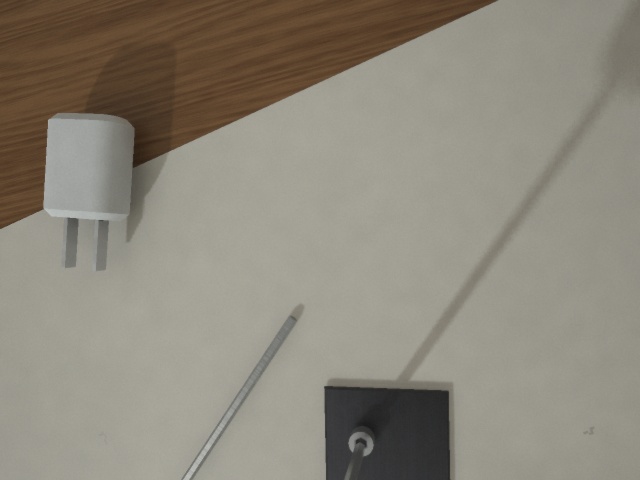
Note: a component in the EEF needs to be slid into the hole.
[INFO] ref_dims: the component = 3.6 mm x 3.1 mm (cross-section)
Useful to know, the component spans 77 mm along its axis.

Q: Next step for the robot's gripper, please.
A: It's lined up and straight, so guide it straight in.

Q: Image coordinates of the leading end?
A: (360, 447)

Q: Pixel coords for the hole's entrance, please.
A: (360, 444)

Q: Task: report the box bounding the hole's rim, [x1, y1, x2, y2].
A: [355, 438, 366, 449]

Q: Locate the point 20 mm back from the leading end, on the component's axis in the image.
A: (352, 474)

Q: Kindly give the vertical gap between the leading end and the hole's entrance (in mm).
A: 2.6 mm

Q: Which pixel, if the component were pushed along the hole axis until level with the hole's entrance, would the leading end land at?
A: (361, 444)

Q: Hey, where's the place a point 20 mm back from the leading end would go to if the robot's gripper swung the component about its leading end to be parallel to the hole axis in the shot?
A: (352, 474)

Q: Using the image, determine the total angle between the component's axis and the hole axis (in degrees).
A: 0°
